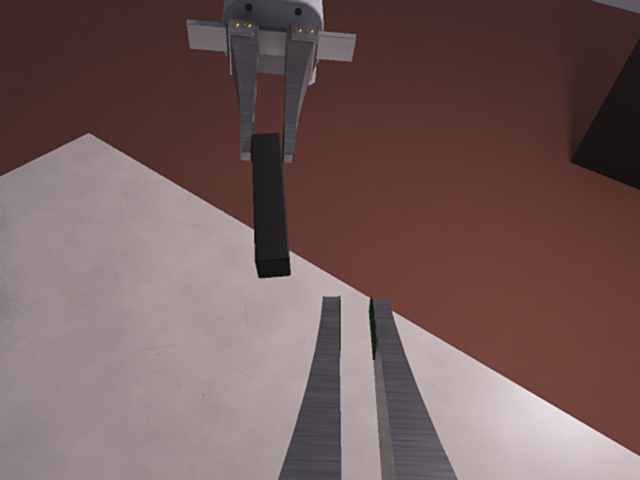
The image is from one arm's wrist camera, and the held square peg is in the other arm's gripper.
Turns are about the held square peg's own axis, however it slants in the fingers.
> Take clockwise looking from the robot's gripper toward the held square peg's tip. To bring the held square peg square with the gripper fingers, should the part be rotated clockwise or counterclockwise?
counterclockwise
